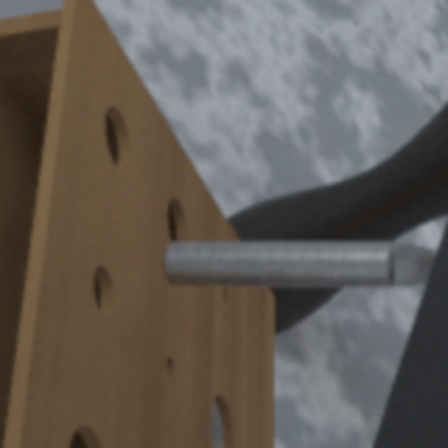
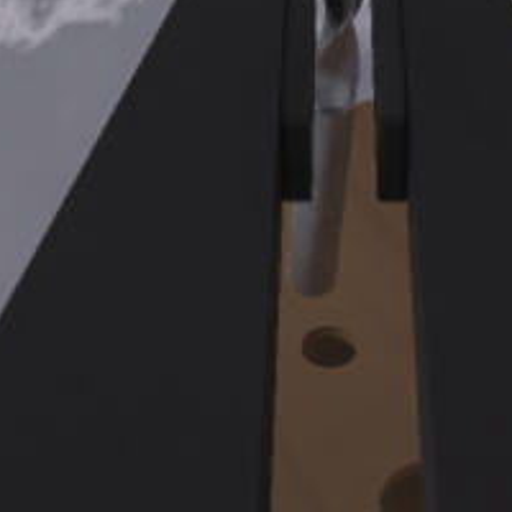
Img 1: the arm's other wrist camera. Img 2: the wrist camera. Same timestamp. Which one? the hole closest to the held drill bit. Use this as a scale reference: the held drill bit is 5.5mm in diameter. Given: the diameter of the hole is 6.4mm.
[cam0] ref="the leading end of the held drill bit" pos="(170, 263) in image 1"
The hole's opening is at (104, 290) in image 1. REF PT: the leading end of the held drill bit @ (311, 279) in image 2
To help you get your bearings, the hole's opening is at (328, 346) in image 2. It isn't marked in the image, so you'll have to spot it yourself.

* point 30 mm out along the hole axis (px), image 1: (338, 254)
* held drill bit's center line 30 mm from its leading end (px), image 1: (405, 264)
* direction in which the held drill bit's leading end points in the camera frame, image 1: [-0.99, 0.01, 0.15]
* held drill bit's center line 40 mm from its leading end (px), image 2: (338, 8)
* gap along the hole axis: 8.9 mm
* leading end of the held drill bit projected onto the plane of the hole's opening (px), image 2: (312, 340)
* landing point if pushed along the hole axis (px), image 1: (101, 274)
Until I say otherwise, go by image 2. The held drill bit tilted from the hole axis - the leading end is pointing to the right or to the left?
left
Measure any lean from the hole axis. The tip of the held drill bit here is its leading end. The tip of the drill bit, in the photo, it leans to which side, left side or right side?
left
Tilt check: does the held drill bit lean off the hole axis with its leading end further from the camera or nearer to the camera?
further
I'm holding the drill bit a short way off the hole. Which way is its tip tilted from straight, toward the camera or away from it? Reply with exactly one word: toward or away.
away
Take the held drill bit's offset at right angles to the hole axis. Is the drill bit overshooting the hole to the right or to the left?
left
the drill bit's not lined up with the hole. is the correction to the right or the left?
to the right
